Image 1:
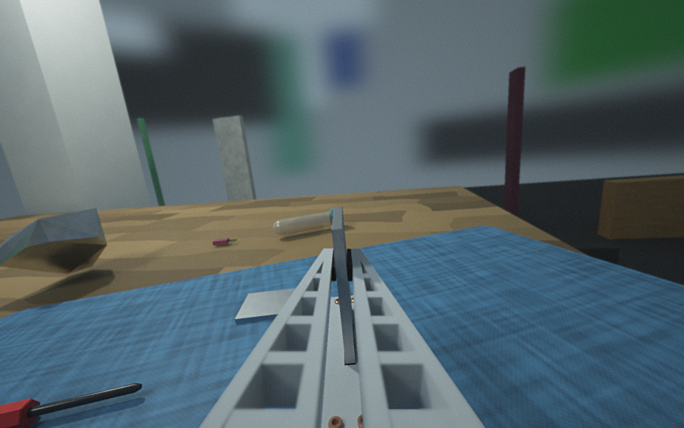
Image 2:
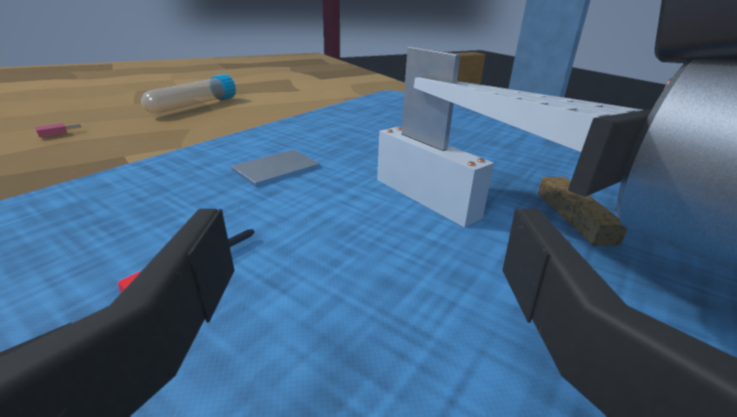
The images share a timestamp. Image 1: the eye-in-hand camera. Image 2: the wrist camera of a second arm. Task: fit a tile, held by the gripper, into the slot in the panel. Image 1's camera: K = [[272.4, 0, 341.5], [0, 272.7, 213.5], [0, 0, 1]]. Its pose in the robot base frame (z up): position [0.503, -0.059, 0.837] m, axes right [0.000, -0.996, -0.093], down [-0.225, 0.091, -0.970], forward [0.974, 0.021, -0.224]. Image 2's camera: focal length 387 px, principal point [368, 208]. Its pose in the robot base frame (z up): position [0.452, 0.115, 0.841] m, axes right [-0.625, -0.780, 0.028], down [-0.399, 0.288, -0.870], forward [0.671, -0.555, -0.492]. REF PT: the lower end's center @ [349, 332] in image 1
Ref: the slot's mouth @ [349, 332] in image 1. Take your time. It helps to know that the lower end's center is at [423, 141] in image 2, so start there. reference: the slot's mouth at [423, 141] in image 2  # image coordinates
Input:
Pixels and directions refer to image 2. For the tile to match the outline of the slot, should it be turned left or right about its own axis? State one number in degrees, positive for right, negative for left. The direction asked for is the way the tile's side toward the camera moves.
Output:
0.0
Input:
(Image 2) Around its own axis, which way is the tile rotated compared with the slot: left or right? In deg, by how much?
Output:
0.0°
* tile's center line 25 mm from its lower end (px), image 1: [344, 279]
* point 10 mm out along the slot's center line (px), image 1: [347, 312]
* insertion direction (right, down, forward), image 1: [0.09, 0.97, 0.22]
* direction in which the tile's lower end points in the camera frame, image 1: [0.09, 0.97, 0.22]
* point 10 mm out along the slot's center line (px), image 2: [424, 125]
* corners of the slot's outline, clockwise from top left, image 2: [400, 134], [405, 133], [447, 149], [443, 151]
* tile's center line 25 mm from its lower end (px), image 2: [427, 100]
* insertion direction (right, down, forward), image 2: [-0.03, 0.87, 0.49]
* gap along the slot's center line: 0 mm
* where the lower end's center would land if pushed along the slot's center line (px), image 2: [423, 141]
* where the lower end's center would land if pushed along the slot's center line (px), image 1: [349, 332]
